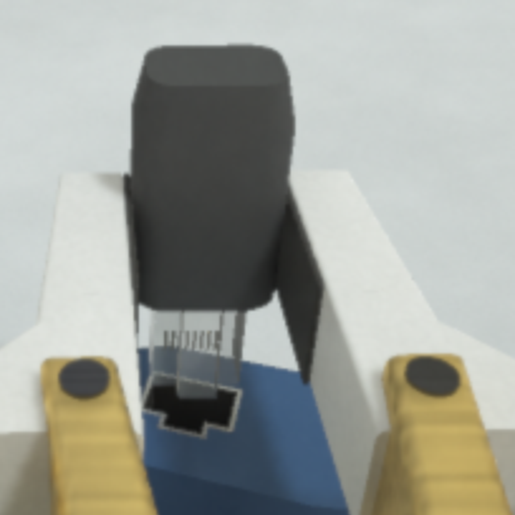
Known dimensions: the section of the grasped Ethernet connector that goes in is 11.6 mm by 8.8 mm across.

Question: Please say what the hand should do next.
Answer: Turn the grasped Ethernet connector 17.6 deg clockwise, as seen from its tail end. Then slide it straight in.
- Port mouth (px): [190, 400]
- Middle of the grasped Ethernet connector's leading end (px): [192, 368]
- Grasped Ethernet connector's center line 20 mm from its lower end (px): [201, 251]
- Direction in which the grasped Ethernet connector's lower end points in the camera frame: [0.02, 0.86, 0.52]
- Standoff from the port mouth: 6 mm
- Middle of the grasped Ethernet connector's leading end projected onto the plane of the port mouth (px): [190, 400]
